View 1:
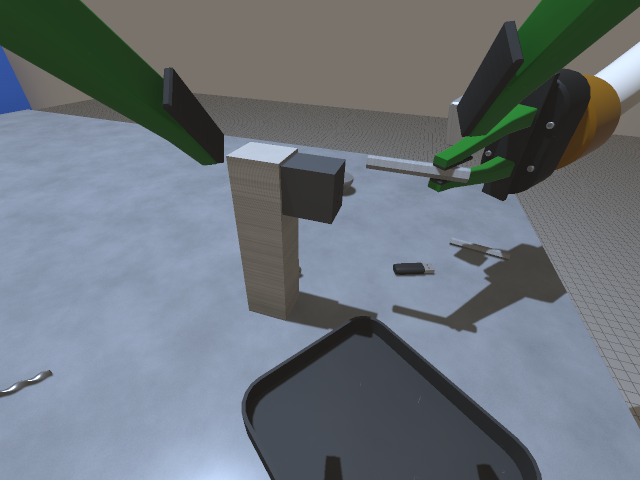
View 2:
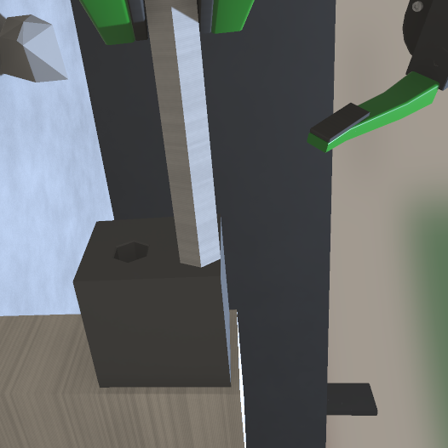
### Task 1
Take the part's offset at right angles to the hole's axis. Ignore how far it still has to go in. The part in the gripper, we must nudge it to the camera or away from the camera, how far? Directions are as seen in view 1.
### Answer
To the camera, 13.1 mm.
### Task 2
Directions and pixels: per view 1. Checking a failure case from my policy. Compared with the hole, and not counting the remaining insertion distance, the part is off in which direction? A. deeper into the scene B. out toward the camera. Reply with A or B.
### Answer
A
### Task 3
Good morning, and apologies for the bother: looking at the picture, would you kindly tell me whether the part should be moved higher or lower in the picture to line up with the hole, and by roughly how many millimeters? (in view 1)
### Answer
Lower, by 27.6 mm
